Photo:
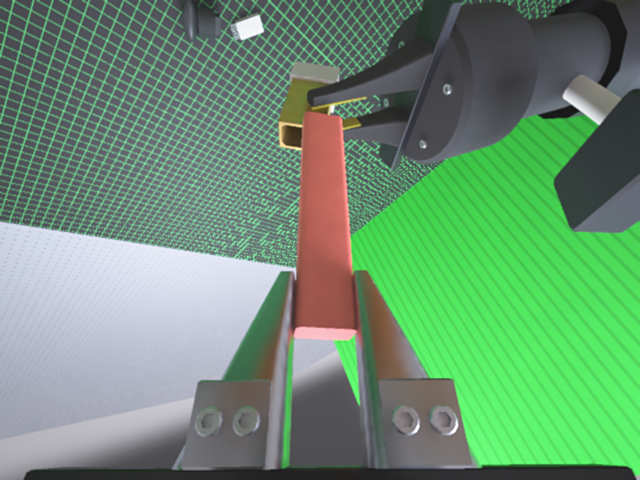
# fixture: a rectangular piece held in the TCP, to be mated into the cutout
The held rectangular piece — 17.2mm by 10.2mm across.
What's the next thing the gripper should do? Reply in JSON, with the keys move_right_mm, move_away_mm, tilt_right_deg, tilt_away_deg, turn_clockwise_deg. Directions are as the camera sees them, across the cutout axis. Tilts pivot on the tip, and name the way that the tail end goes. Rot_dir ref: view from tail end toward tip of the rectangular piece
{"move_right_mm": -7.9, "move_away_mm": 12.8, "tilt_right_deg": -8, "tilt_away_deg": 3, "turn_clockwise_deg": -6}
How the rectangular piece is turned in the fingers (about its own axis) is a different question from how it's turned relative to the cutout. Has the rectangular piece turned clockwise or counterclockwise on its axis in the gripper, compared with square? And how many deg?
11 degrees clockwise
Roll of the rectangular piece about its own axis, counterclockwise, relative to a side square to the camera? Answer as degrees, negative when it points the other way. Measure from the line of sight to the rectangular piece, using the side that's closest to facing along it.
-11
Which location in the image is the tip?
[321, 123]
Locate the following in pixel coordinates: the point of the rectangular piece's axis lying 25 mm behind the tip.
[322, 161]
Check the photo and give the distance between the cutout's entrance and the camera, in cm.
16.1 cm
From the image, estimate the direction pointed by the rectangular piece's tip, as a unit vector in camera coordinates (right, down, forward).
[-0.01, -0.84, 0.54]
